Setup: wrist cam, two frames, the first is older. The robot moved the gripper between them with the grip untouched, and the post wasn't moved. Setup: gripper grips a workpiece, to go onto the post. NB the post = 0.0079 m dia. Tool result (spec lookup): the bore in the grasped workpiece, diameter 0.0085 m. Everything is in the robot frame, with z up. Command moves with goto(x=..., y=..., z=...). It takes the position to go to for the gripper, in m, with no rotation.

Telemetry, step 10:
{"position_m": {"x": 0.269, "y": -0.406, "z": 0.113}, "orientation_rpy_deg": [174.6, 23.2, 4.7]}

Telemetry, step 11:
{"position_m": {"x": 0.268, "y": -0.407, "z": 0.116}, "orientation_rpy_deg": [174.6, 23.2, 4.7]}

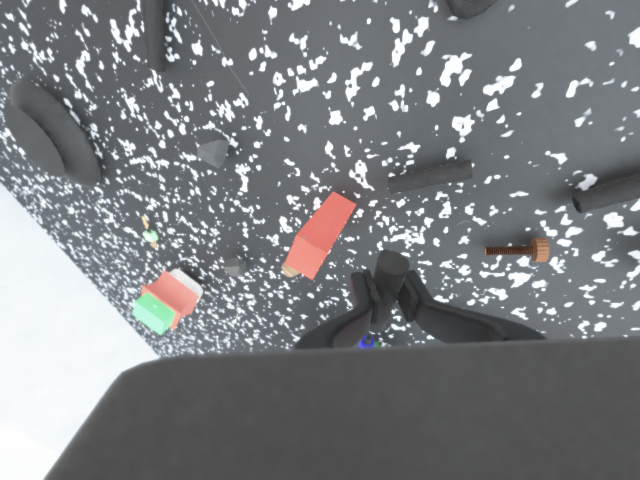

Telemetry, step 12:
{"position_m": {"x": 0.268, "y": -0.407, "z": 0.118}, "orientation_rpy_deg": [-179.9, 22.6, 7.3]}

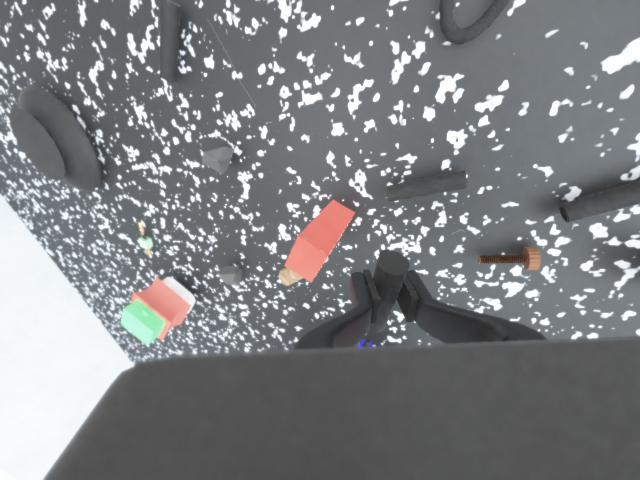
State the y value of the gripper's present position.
-0.407 m

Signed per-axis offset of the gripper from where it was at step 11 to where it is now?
{"x": 0.000, "y": 0.000, "z": 0.002}
